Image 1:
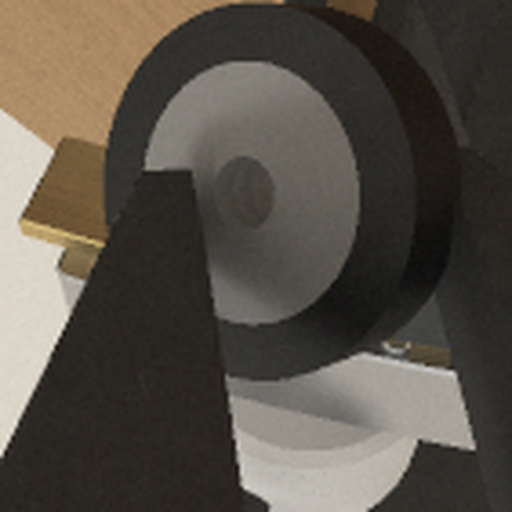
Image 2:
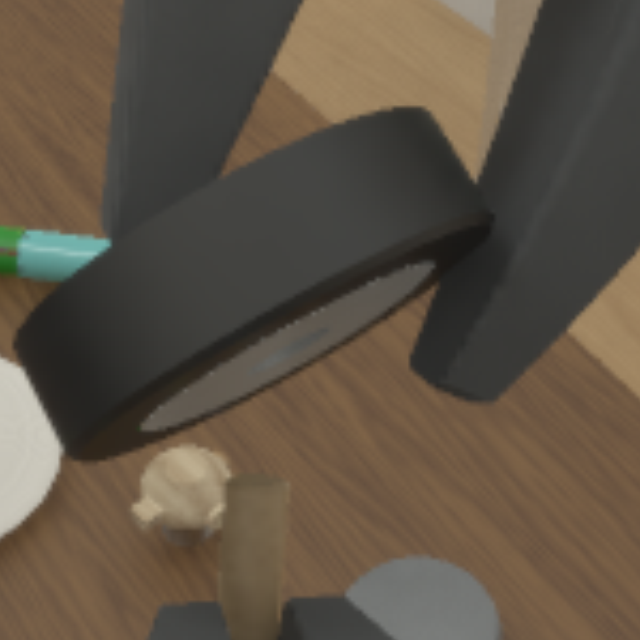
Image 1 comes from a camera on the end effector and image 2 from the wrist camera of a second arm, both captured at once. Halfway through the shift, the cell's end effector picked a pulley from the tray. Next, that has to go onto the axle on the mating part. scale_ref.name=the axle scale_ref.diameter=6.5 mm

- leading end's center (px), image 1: [301, 185]
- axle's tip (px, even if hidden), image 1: [334, 53]
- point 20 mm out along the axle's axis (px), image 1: [305, 133]
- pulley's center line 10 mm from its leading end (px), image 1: [251, 192]
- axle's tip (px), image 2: [257, 479]
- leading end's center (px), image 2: [289, 351]
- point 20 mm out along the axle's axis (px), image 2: [268, 279]
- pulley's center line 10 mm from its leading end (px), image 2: [236, 256]
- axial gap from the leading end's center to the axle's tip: 14.4 mm
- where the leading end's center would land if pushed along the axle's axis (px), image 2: [279, 506]
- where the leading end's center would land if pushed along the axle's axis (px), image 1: [322, 126]
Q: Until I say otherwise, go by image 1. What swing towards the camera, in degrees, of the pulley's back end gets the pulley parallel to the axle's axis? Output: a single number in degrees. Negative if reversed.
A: -17
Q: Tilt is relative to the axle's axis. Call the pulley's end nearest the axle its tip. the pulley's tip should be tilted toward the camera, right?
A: yes
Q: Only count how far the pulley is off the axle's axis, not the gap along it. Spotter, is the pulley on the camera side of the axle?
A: No
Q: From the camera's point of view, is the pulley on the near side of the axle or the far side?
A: The far side.
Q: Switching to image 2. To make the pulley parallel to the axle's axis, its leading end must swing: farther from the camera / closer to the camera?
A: farther
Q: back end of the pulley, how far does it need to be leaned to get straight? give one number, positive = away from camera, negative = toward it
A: -16°
